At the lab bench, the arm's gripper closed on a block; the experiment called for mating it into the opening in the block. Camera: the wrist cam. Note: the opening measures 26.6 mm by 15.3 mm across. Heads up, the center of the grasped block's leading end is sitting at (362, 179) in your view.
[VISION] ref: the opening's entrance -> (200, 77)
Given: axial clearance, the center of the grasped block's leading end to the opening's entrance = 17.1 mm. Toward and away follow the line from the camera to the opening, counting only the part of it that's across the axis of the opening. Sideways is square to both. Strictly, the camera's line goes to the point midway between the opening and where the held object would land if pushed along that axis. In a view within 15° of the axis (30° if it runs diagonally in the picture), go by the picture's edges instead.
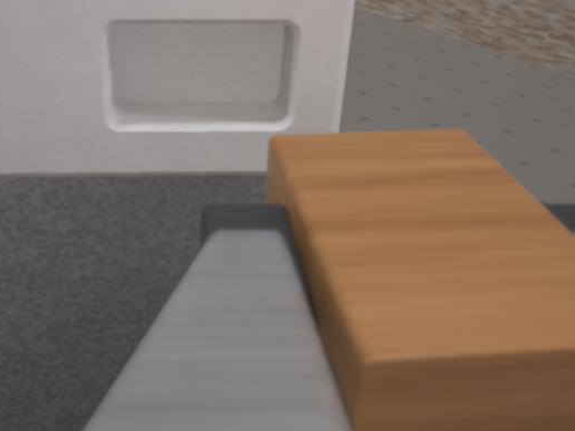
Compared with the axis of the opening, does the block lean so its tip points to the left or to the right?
Left

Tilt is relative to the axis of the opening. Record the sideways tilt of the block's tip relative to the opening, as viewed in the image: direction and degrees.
Left, 2°

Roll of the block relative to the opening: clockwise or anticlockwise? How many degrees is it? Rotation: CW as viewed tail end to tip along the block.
1° anticlockwise

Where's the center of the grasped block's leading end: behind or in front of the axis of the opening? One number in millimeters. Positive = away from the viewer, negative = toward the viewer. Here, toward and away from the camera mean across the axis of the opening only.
14

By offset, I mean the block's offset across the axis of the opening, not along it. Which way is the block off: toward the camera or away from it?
Away from the camera, 14 mm.

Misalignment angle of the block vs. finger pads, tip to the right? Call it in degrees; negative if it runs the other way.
-4
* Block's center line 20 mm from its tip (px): (421, 275)
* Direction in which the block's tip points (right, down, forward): [-0.08, -0.46, 0.88]
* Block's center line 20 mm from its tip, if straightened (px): (413, 275)
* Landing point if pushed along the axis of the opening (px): (332, 124)
